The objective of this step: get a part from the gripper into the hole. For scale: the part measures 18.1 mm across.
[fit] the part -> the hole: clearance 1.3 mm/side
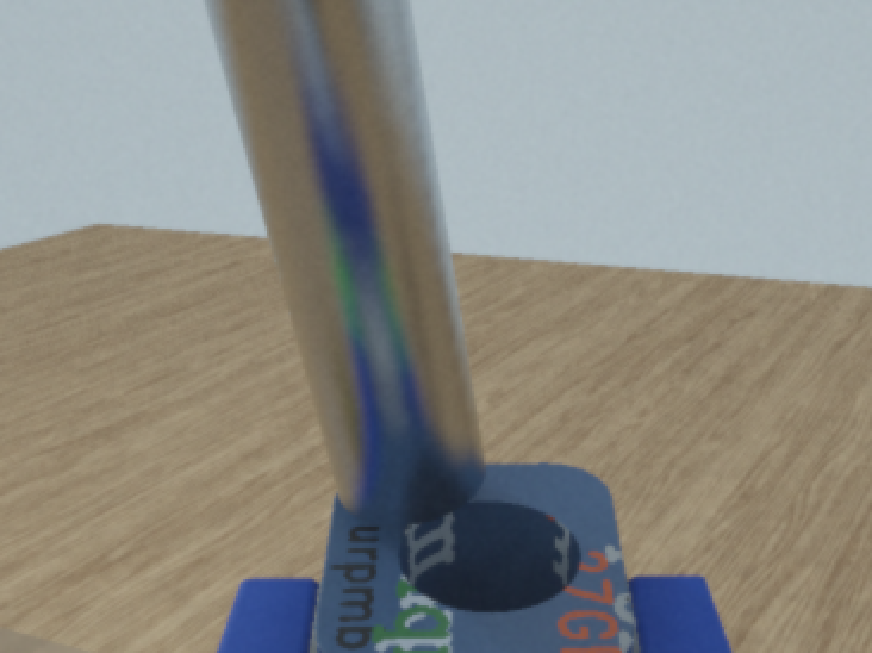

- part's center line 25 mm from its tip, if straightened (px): [403, 282]
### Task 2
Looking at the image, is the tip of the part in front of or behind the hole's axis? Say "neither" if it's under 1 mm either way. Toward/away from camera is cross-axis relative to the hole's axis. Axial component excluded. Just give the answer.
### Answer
behind
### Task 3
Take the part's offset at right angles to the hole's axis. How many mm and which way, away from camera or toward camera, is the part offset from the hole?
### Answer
12.5 mm away from the camera.
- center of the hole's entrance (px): [489, 553]
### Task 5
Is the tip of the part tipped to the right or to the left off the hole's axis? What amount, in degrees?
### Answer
8 degrees right
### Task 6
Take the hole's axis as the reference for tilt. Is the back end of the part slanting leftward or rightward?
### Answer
It slants leftward.
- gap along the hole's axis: 2.3 mm
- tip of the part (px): [411, 477]
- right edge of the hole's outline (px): [580, 552]
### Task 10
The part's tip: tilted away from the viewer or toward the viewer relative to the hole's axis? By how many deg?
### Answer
4 degrees away
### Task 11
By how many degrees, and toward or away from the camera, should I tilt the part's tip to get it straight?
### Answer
4 degrees, toward the camera.
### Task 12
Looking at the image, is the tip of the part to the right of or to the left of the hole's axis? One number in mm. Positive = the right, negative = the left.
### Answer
-9.0
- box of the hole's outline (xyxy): [398, 501, 580, 612]
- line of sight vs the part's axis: 53 degrees
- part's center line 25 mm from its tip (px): [371, 291]
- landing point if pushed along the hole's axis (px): [412, 492]
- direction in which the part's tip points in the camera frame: [0.12, 0.74, 0.67]
